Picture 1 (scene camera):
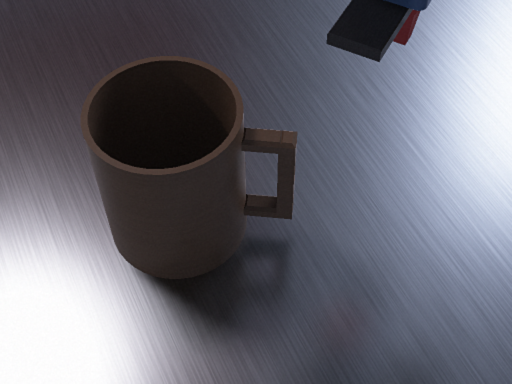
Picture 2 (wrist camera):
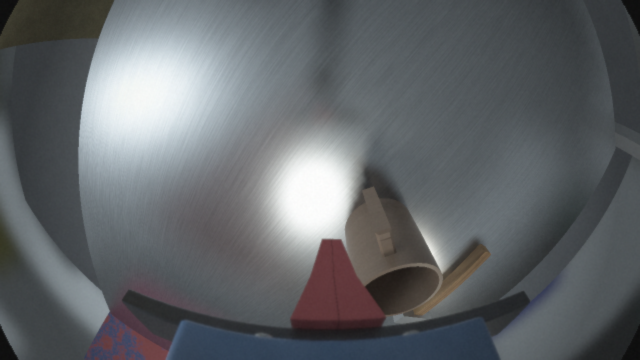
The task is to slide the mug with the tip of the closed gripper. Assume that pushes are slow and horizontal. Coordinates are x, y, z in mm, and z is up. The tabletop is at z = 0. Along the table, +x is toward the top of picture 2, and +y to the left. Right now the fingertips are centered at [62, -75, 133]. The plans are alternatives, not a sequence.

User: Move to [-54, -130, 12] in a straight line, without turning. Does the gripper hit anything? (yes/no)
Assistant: yes

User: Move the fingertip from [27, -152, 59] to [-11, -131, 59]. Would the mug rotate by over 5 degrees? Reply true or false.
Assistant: true

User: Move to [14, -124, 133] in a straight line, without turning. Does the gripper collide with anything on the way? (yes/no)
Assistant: no

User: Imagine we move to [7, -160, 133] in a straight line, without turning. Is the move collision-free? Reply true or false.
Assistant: true

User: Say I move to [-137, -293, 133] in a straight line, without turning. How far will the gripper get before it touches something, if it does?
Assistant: All the way
